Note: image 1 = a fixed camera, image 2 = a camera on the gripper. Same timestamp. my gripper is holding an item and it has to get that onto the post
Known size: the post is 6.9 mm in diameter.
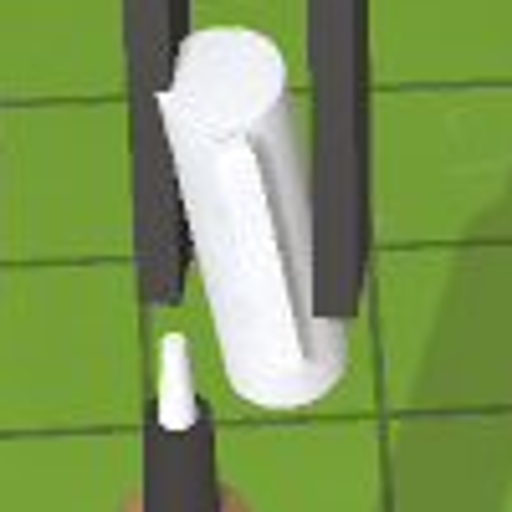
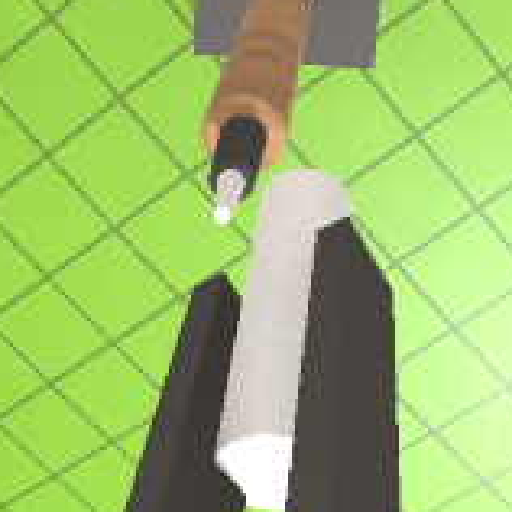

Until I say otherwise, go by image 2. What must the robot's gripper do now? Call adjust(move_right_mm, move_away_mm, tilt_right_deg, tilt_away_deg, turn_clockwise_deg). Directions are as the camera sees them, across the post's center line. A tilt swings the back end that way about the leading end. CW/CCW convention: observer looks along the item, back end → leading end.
adjust(-9.5, 4.6, -1, -9, 0)
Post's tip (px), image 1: (173, 341)
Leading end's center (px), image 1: (286, 360)
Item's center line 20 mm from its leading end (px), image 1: (254, 225)
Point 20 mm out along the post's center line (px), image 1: (165, 184)
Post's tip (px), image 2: (222, 215)
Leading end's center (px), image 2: (306, 203)
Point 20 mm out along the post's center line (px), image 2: (198, 304)
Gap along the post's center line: 1.6 mm
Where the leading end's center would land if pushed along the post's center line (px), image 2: (306, 197)
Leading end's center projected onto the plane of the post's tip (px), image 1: (287, 372)
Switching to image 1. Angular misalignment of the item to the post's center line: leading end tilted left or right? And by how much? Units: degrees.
7° right
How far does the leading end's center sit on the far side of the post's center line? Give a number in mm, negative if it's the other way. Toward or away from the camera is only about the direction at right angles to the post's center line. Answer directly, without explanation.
-4.2
